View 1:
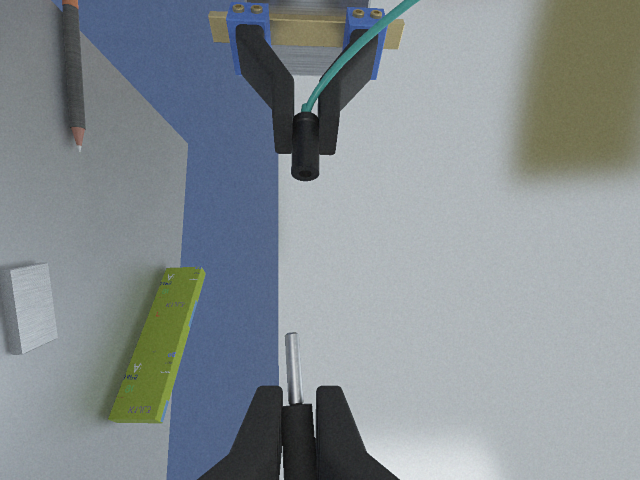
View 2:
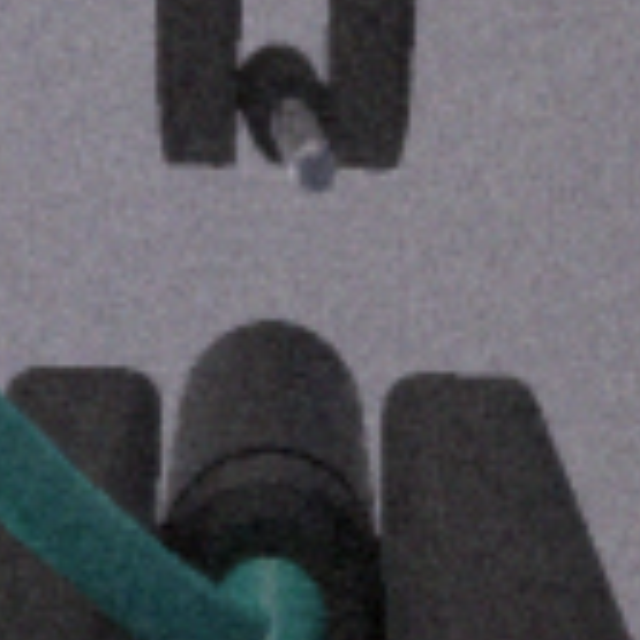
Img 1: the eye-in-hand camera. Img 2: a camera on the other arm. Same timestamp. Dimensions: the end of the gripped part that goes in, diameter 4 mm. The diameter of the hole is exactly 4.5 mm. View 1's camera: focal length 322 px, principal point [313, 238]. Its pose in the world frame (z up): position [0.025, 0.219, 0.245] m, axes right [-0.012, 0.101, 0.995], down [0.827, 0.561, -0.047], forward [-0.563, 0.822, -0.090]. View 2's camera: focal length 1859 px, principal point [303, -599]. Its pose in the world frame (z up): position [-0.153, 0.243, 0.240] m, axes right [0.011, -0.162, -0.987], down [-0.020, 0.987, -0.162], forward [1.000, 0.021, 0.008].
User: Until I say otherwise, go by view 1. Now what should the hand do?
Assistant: Tilt the gripped part's tail end 5 deg to the left and 2 deg away from the viewer, pivoting on its leading end. Move the gripped part 3.3 mm to the right and 2.0 mm away from the viewer. Then guide it straight in.
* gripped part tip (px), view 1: [291, 333]
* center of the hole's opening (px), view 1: [305, 173]
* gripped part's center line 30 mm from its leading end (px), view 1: [299, 461]
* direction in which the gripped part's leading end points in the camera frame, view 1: [-0.09, -0.91, 0.41]
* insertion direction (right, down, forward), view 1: [0.00, -0.93, 0.37]
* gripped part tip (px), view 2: [313, 171]
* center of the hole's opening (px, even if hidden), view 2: [270, 420]
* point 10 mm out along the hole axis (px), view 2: [270, 362]
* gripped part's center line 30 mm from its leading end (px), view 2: [279, 92]
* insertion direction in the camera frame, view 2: [0.01, -0.20, -0.98]
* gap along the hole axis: 53.3 mm
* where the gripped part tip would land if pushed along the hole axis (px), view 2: [332, 380]
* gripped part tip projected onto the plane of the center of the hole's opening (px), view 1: [295, 170]
